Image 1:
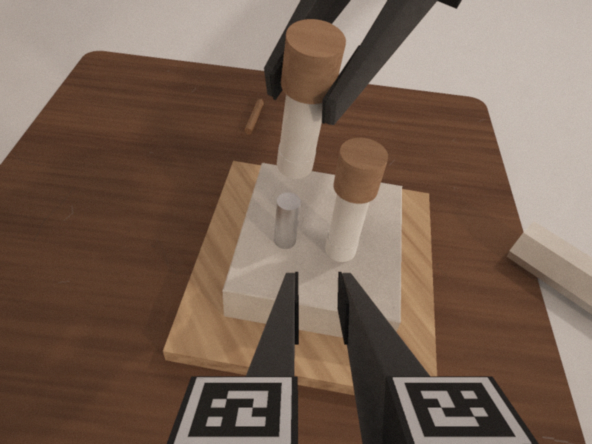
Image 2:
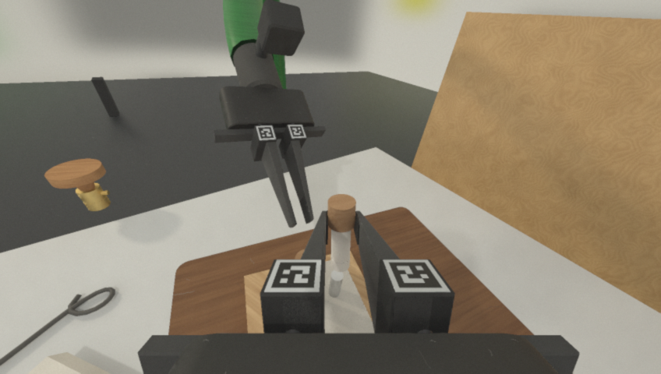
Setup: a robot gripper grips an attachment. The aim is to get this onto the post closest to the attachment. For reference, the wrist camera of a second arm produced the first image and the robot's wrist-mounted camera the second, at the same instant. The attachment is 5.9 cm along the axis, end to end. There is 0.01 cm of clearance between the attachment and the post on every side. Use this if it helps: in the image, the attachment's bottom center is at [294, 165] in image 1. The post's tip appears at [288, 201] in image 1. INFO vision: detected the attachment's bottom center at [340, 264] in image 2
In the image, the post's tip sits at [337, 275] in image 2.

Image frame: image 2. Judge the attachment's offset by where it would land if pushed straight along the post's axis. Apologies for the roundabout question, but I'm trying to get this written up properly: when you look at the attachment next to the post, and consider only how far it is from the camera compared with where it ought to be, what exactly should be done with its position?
Move it farther from the camera
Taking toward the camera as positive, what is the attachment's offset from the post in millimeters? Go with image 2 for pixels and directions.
2.5 mm
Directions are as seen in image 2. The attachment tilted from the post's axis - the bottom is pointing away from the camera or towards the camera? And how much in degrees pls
towards, 5 degrees
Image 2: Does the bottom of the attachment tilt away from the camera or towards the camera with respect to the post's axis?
towards
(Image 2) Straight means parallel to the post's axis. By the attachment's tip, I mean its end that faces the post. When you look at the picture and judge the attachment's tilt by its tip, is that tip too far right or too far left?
The tip is too far right.
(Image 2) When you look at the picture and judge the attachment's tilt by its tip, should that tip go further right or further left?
The tip should go further left.
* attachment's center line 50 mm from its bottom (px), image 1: [312, 61]
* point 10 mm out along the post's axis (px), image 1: [290, 184]
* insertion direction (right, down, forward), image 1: [-0.08, 0.66, 0.75]
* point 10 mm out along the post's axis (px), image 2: [338, 268]
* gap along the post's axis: 18.5 mm
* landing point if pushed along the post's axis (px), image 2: [337, 278]
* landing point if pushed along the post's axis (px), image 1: [291, 197]
